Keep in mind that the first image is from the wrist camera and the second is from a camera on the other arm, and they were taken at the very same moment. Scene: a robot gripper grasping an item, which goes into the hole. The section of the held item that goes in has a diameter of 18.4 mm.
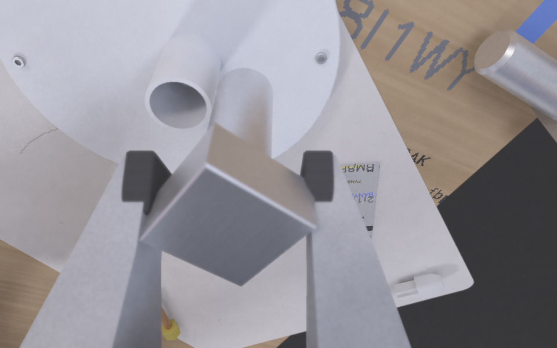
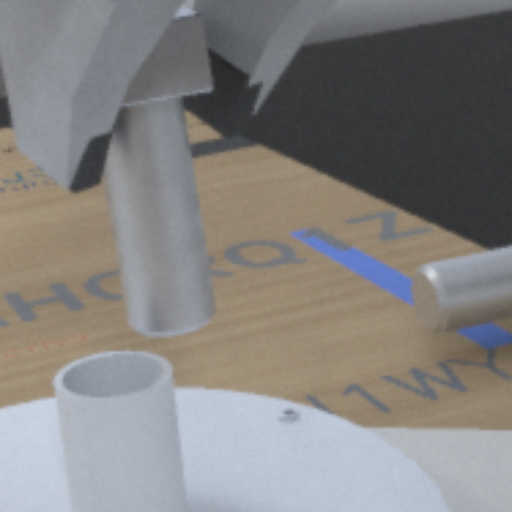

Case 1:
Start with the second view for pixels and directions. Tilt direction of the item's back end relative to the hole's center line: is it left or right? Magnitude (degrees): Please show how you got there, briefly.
Tip at (173, 323)
50 mm back along its center line: (133, 86)
If it were straight, that would be at (147, 87)
The difference has a component of 14.1 px left
At about 5.1 px/mm, that's 14.1 / 5.1 = 2.8 mm
Its back end leans asin(2.8 / 50) = 3° that way, so its tip points right
Final answer: 3° left
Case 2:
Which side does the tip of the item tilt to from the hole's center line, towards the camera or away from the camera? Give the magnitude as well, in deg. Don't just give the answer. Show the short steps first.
If it were straight, the item would be seen about 68° from end-on
It's seen about 71° from end-on
Its back end leans 71 - 68 = 3° away from the camera, so its tip points towards the camera
Final answer: 3° towards
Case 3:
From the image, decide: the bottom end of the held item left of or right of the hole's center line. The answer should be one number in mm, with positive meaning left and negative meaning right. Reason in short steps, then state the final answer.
Tip at (173, 323), hole at (112, 374)
Gap along the axis ≈ 0.7 mm
Pushed straight in, it lands at (173, 326)
Its miss has a component of 66.0 px right
Scale that way ≈ 5.04 px/mm
Offset = 66.0 / 5.04 = 13.1 mm
Final answer: -13.1
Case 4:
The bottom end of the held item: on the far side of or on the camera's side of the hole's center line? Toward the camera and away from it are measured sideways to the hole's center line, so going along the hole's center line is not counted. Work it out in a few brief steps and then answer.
The second view: tip at (173, 323), hole at (112, 374)
The first view: tip at (245, 91), hole at (178, 106)
Let g be the gap along the axis, d the offset away from the second view's camera, and s the offset to the right in the second view
s ≈ 13.1 mm
In the second view it looks 8.9 mm out along the axis: 0.91 g + 0.41 d - 0.01 s = 8.9
In the first view it looks -11.7 mm out along the axis: 0.6 g - 0.75 d + 0.26 s = -11.7
Solving: g = 0.6 mm, d = 20.6 mm
Final answer: far side
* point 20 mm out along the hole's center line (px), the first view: (167, 143)
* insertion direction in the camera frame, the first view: [0.00, -0.70, 0.72]
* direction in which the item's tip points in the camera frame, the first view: [0.00, -0.64, 0.77]
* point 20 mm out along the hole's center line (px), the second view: (100, 277)
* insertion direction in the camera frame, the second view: [0.11, 0.96, 0.27]
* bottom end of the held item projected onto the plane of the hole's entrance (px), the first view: (245, 90)
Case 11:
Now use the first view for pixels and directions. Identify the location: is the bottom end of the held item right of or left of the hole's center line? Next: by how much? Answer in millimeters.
20.9 mm right
